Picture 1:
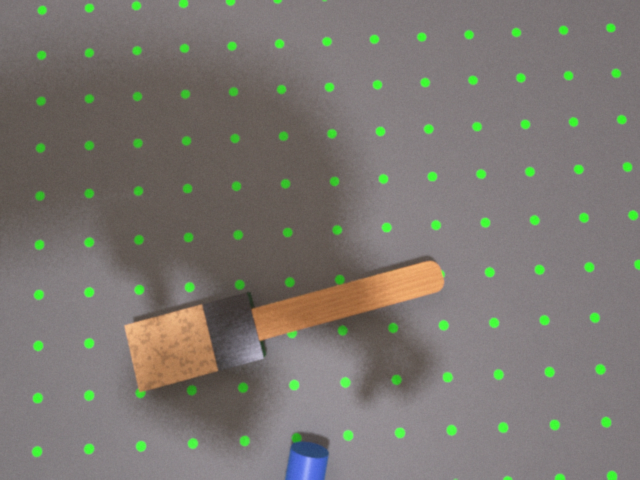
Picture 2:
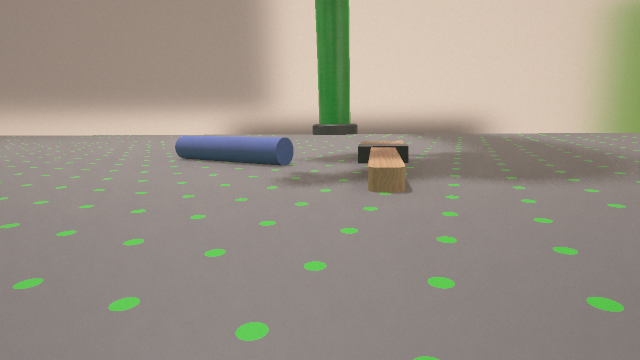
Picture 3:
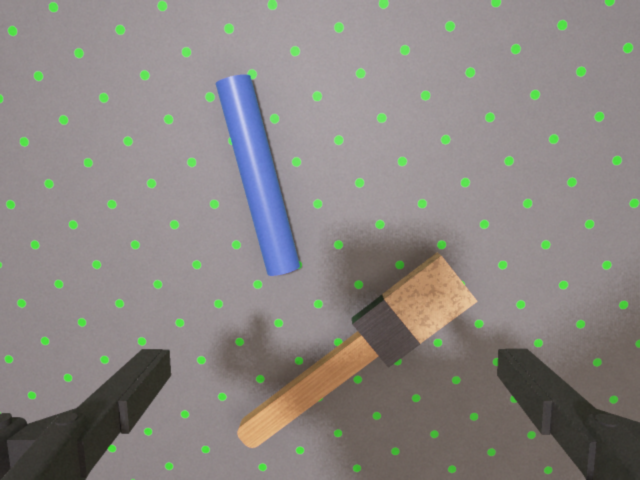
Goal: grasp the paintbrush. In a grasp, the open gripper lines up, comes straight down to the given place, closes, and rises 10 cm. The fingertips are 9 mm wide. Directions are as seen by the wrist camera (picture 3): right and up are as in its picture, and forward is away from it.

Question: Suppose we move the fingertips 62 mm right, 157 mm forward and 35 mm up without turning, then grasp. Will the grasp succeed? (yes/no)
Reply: no

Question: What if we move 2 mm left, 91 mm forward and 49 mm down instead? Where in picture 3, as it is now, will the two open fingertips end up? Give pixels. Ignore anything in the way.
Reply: (222, 413) and (428, 413)

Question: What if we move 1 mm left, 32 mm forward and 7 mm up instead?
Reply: (194, 322) and (464, 322)
